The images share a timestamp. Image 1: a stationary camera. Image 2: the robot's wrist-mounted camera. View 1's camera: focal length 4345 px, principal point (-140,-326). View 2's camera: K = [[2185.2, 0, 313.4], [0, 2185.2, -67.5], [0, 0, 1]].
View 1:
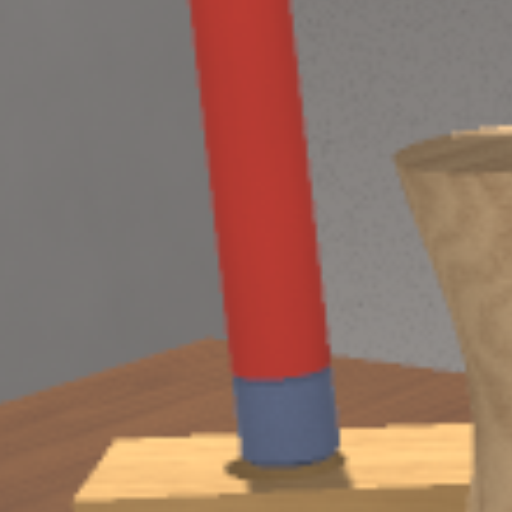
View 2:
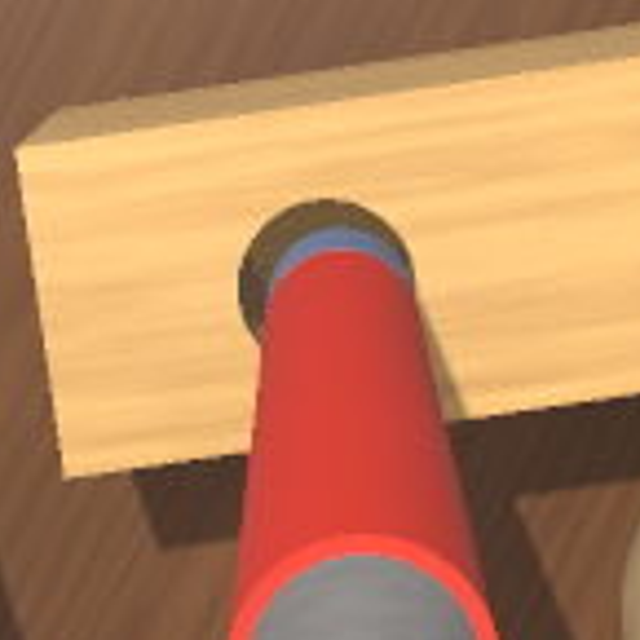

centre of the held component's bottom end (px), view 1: (291,456)
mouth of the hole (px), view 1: (285,463)
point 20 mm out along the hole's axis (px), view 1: (271,330)
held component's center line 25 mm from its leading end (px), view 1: (272,289)
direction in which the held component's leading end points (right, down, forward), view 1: [0.12, 0.99, 0.07]
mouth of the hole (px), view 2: (327,288)
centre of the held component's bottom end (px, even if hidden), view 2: (340,298)
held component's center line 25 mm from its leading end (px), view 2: (343,353)
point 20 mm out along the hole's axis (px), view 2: (329,328)
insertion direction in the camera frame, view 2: [-0.01, -0.02, 1.00]
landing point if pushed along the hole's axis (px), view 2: (340,296)
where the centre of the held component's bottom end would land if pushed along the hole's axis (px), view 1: (292,465)

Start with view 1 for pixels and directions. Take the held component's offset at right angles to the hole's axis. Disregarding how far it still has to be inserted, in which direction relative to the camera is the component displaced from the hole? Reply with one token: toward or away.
toward

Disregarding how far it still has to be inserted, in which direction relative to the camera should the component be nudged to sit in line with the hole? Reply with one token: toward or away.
away

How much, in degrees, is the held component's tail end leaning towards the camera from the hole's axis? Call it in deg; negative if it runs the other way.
+0.2

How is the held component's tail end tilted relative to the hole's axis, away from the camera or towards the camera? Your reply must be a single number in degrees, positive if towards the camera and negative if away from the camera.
+0.2

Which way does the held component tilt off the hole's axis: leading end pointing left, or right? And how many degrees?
0.4° right

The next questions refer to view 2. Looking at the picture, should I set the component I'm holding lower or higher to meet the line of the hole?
higher

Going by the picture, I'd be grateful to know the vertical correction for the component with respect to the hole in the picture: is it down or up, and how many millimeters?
Up, 1 mm

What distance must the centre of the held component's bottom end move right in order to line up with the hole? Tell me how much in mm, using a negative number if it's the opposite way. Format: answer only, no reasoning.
-1
